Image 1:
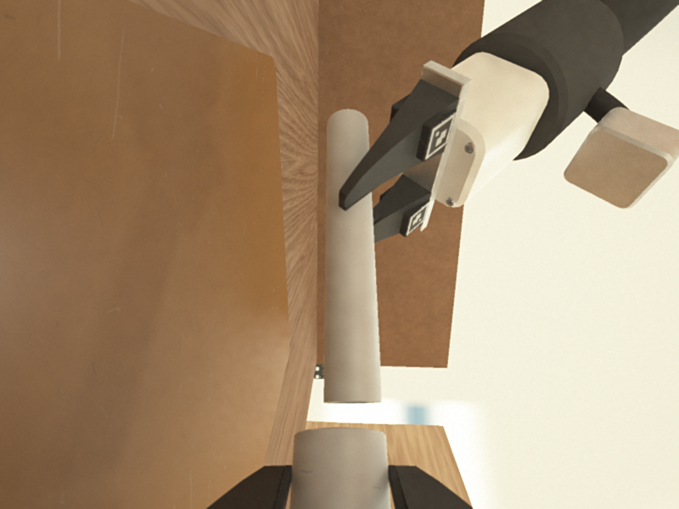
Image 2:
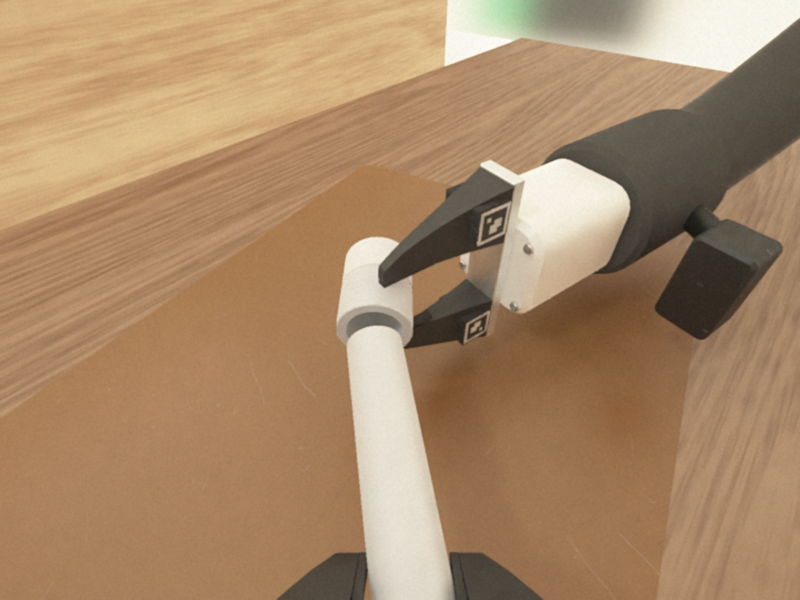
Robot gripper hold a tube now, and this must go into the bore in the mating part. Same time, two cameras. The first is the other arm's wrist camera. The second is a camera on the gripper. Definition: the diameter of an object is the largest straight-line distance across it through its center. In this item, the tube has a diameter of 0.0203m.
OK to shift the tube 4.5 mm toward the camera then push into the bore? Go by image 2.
Not yet. That move goes the wrong way. Swing the tube's rear end 9 degrees left, pivoting on its tip. Shift the tube 4.5 mm away from the camera. Then push it straight in.
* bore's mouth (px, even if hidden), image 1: (340, 435)
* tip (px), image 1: (352, 402)
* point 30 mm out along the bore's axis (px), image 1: (339, 347)
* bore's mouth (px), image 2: (374, 331)
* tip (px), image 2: (374, 344)
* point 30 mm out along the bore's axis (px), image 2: (370, 397)
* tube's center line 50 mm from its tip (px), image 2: (394, 477)
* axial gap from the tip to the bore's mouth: 10.1 mm
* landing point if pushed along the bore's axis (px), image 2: (375, 324)
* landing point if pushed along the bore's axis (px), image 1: (353, 434)
